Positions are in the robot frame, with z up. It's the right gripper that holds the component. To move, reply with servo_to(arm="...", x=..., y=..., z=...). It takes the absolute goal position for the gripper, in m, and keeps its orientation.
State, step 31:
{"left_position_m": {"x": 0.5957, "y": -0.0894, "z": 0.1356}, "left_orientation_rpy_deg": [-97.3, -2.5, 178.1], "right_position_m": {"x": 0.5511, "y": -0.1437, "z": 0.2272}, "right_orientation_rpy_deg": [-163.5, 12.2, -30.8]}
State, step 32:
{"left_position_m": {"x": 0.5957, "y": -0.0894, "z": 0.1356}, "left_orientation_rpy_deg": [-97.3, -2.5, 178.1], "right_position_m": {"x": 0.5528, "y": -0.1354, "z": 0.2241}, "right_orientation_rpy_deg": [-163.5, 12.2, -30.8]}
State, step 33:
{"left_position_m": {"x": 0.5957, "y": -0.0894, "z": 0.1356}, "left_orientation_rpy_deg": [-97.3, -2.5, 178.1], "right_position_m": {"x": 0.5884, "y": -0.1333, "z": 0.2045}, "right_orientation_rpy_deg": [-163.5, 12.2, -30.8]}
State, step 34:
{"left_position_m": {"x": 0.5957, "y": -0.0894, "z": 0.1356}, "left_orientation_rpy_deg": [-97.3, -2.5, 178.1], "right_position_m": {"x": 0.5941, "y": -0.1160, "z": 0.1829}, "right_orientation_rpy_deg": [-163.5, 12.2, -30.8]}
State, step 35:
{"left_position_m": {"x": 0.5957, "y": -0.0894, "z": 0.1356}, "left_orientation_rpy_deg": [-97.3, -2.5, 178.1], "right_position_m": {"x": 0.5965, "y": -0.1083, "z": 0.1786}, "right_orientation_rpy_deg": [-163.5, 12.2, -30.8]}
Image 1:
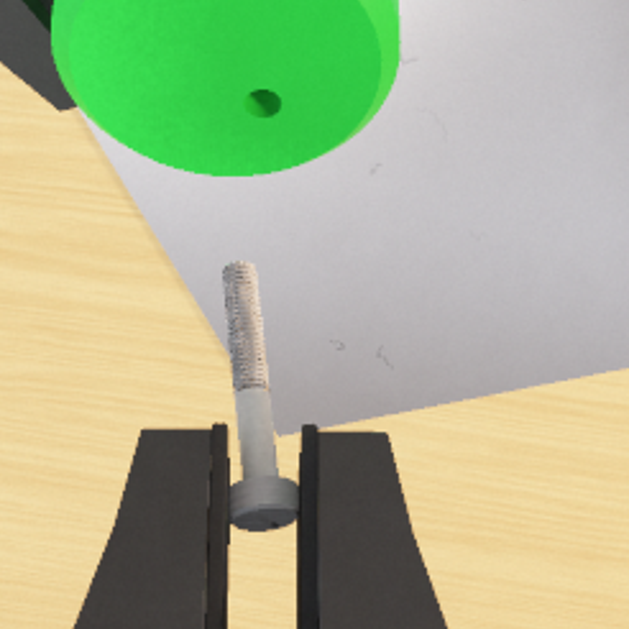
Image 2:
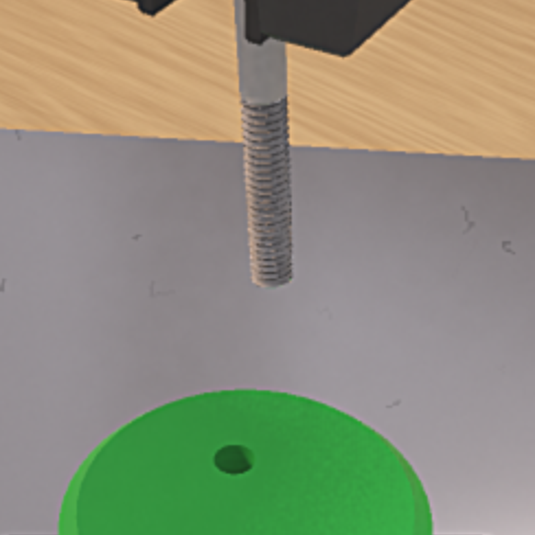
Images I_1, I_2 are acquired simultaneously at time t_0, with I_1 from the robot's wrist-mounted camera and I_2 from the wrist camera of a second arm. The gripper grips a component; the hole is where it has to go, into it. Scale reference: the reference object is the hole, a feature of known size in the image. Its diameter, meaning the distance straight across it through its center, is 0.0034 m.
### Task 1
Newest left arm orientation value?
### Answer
[-97.3, -2.5, 178.1]
